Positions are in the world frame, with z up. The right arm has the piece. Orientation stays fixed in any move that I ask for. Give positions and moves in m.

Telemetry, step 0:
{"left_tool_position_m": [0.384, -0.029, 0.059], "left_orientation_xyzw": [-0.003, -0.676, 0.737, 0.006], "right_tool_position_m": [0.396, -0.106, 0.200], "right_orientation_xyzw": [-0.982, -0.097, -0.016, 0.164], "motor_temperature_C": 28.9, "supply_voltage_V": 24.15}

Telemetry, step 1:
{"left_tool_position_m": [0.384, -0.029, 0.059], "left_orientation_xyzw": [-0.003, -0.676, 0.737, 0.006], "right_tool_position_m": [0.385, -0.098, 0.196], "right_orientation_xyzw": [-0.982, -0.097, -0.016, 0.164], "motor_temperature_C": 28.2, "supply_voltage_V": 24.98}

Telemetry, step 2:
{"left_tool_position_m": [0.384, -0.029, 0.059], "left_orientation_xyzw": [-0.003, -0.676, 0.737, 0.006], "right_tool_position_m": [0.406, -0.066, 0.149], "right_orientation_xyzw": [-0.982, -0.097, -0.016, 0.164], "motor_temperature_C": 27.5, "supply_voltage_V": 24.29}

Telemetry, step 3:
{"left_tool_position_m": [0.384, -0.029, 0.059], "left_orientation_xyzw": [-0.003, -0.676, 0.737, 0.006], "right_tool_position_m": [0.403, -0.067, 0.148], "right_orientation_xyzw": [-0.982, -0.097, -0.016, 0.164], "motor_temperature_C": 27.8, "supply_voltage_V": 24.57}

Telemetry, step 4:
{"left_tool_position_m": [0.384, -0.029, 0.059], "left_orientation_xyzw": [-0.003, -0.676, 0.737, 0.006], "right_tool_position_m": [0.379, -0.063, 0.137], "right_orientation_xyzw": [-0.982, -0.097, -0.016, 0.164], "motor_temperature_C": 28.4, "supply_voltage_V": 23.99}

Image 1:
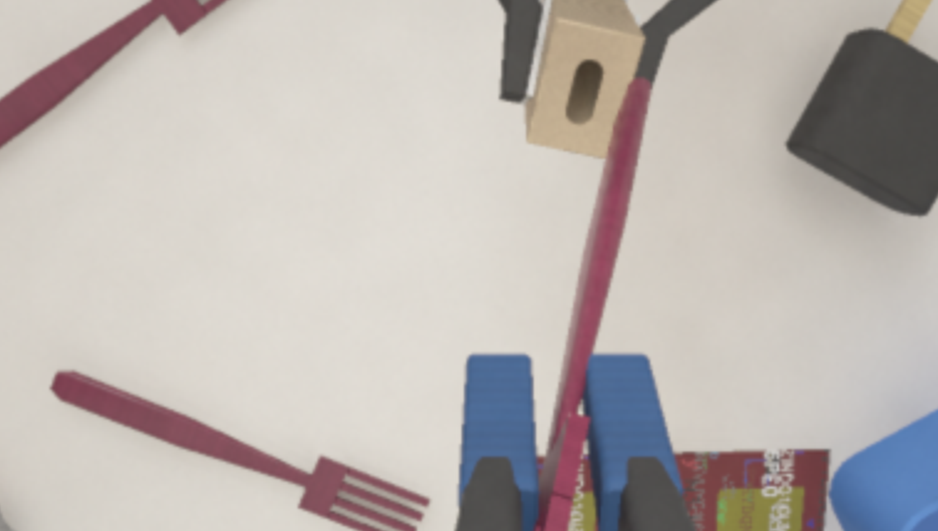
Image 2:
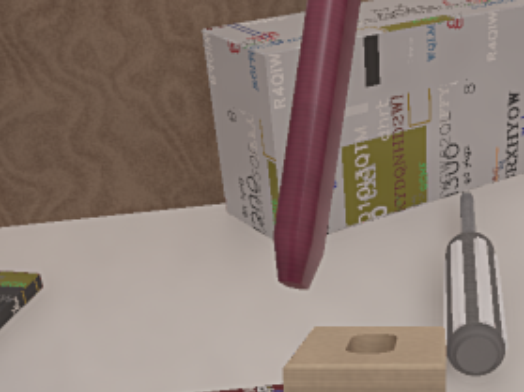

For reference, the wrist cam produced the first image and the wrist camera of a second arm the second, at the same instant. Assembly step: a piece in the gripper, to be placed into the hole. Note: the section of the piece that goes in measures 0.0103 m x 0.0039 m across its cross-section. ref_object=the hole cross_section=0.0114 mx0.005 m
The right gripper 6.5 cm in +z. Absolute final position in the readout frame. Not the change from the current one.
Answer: [0.379, -0.063, 0.202]

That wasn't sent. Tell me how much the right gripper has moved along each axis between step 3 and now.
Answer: [-0.024, 0.004, -0.011]
